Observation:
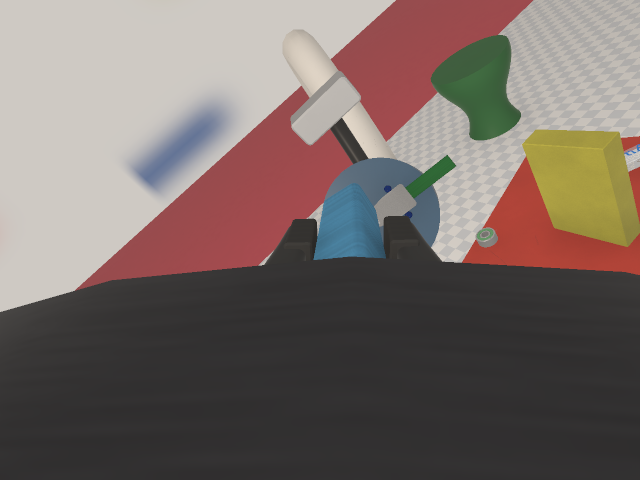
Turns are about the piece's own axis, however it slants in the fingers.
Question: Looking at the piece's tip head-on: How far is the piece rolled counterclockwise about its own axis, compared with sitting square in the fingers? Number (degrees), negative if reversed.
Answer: -31
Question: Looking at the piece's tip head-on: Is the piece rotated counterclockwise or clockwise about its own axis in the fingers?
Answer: Clockwise
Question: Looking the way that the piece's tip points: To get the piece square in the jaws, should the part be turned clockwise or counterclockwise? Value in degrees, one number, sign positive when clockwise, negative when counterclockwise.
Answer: 31
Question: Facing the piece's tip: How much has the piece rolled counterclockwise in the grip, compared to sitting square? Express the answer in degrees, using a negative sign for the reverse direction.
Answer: -31
